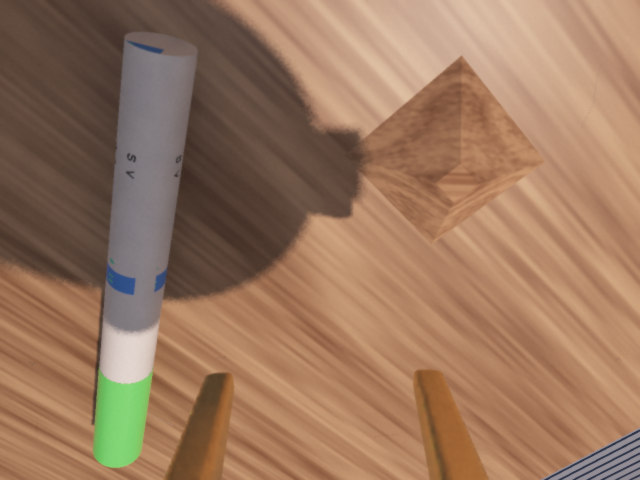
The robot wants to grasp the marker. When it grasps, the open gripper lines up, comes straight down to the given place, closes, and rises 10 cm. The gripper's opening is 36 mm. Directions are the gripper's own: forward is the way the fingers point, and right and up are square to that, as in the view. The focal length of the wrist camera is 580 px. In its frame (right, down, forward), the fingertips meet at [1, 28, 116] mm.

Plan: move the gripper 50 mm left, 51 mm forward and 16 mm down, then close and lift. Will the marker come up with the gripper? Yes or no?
Yes

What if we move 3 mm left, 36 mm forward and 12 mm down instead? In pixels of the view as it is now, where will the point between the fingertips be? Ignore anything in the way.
[310, 311]

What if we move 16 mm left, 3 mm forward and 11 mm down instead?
[248, 406]

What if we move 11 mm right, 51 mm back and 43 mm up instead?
[448, 453]
